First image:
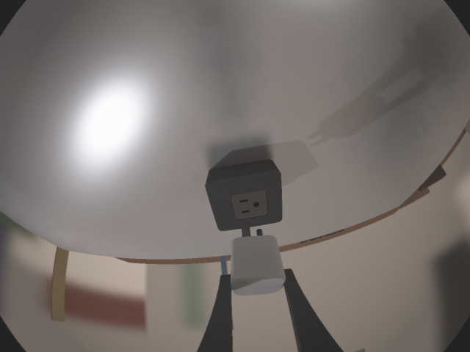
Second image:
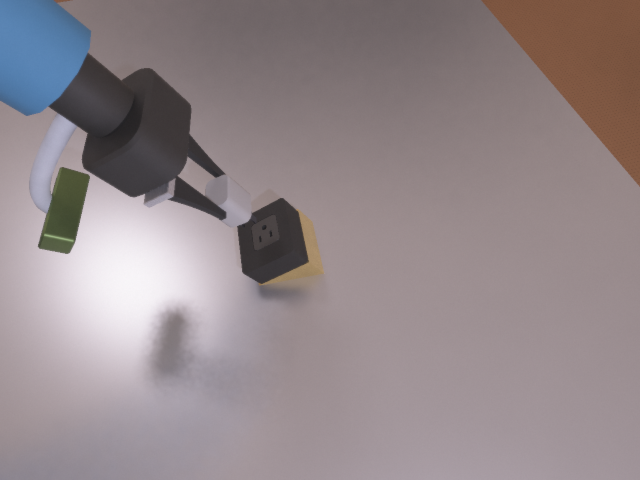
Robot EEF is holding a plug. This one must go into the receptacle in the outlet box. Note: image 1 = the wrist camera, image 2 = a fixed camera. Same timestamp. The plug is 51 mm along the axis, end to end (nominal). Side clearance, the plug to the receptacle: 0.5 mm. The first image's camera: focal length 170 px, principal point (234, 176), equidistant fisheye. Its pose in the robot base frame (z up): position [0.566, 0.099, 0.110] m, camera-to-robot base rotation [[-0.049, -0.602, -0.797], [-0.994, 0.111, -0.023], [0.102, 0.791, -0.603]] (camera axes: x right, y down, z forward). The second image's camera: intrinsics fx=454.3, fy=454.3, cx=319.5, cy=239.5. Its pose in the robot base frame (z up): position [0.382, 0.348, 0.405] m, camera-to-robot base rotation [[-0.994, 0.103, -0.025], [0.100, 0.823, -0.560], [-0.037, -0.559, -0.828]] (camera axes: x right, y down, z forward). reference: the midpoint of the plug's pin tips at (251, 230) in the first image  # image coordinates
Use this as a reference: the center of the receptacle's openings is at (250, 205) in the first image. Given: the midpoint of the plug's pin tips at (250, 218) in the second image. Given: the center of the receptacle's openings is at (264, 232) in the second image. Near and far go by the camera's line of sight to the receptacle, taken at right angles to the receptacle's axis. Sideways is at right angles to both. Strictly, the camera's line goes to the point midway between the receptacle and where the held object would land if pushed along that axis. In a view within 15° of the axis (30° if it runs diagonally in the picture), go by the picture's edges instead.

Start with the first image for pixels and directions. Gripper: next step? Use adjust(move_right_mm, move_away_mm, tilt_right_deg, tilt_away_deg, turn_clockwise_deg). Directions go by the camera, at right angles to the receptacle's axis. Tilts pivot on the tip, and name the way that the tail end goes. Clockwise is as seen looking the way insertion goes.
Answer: adjust(2.0, -3.7, 2, -2, -7)
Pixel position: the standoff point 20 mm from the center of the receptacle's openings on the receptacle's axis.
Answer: (252, 219)
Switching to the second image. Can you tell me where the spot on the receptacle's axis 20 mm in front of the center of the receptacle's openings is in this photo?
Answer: (252, 223)
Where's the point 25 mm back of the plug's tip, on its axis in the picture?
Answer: (234, 206)
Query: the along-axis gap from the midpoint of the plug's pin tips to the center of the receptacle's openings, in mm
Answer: 30
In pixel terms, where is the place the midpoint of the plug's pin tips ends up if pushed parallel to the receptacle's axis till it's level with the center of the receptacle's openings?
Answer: (268, 232)
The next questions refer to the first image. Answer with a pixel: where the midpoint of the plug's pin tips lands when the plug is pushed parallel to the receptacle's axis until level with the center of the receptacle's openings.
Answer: (248, 208)
